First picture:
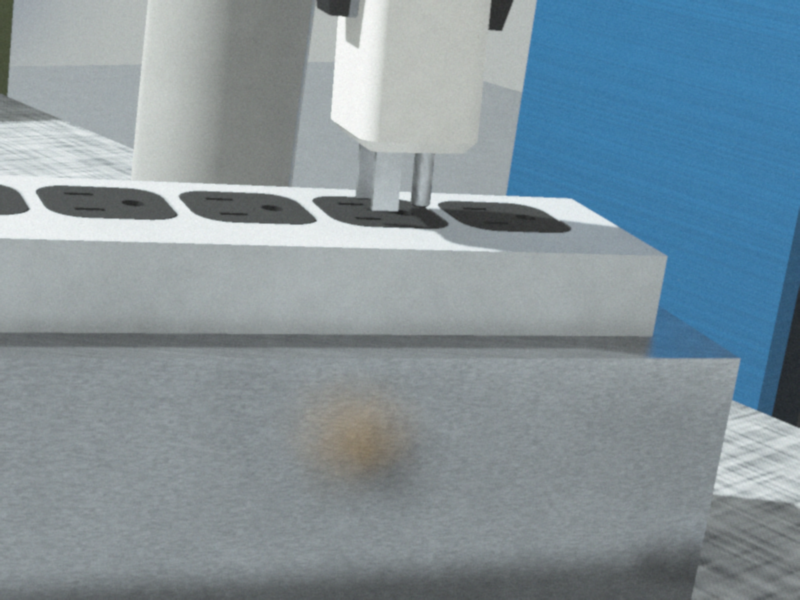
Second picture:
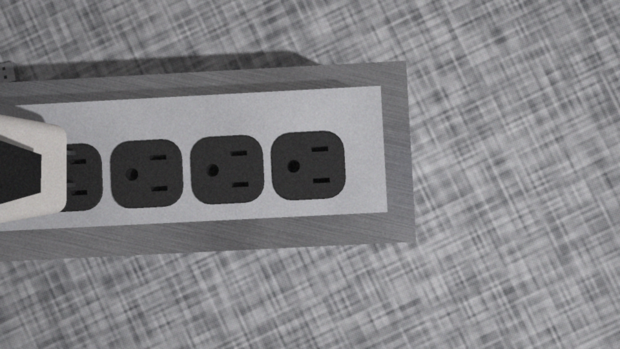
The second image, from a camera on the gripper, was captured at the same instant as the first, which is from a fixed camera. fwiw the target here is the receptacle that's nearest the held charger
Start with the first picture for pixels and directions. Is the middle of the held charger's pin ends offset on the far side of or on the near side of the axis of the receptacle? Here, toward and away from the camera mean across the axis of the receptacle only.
near side
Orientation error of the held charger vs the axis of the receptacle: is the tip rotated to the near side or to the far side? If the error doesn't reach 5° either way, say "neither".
neither
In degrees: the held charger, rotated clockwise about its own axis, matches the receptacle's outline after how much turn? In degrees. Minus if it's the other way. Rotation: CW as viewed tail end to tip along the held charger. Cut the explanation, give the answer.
-3
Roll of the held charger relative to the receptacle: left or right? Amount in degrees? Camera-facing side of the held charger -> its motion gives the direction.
left, 3°
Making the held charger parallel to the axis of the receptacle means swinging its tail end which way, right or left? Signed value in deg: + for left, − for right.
-3
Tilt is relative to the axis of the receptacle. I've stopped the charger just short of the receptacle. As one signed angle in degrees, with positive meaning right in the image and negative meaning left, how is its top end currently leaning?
-3°
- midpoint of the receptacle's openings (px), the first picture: [380, 212]
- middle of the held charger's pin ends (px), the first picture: [396, 205]
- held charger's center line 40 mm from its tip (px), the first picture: [410, 36]
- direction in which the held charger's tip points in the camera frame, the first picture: [-0.08, 0.96, 0.27]
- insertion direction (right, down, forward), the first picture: [-0.13, 0.95, 0.29]
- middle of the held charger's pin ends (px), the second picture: [55, 168]
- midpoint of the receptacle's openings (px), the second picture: [65, 177]
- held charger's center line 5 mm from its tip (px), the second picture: [48, 168]
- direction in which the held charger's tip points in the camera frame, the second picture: [-0.03, -0.01, 1.00]
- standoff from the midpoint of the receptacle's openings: 2.8 mm
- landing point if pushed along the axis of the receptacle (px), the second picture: [59, 169]
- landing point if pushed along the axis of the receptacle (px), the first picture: [395, 216]
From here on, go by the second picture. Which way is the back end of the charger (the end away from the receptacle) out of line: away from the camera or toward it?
Toward it
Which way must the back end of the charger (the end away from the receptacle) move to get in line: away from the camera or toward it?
Away from the camera
